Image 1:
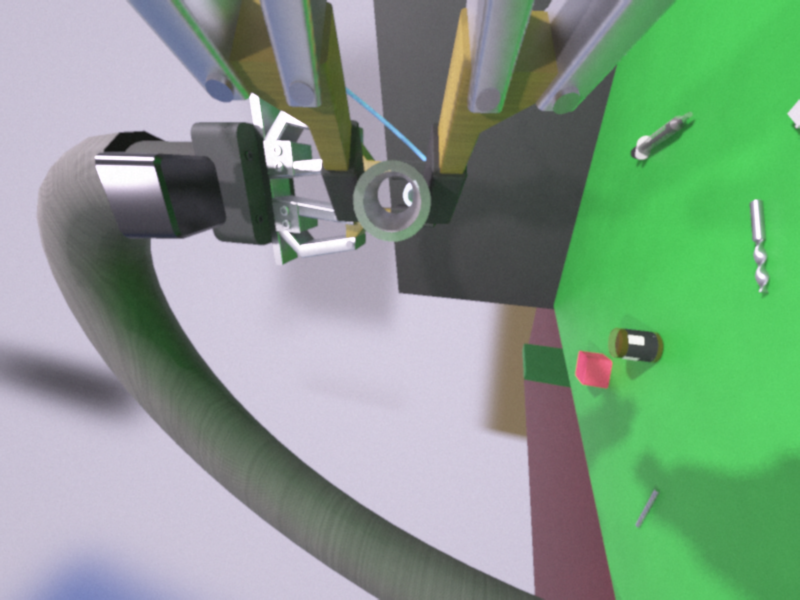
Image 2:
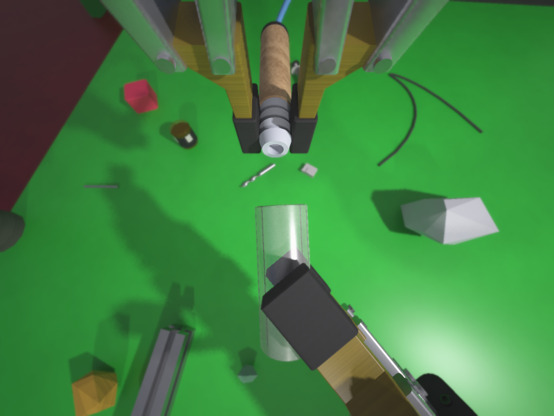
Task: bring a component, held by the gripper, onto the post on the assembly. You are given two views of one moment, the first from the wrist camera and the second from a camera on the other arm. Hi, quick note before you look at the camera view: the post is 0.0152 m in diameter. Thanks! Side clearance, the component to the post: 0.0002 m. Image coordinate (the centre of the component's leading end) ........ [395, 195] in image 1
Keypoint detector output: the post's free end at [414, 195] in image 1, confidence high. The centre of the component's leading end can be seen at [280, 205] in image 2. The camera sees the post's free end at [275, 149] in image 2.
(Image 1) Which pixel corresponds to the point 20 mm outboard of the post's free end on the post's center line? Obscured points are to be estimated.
[401, 198]
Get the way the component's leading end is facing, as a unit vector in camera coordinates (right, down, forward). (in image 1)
[0.01, -0.37, 0.93]
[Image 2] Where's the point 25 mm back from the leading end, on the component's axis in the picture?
[283, 268]
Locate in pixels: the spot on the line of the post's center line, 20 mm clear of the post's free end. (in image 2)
[275, 189]
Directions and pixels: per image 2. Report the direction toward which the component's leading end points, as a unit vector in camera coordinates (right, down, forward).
[-0.05, -1.00, 0.03]
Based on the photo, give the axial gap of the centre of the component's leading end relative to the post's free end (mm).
27
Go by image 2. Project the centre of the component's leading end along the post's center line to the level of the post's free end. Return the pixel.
[279, 149]
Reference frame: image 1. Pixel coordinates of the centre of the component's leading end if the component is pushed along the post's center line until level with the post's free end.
[414, 191]
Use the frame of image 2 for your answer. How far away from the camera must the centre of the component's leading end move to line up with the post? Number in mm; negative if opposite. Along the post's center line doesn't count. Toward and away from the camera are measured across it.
0
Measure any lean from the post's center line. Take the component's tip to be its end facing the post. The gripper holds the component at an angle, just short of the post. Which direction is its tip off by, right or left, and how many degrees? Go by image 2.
Left, 2 degrees
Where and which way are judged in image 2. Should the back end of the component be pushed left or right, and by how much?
Left, 2°
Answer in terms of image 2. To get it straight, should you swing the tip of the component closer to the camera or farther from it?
farther
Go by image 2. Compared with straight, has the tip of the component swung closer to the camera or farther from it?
closer
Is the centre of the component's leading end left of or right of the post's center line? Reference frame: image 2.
Right
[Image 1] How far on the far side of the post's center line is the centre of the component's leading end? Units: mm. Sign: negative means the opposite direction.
-1
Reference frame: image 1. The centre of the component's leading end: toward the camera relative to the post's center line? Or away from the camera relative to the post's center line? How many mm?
1 mm toward
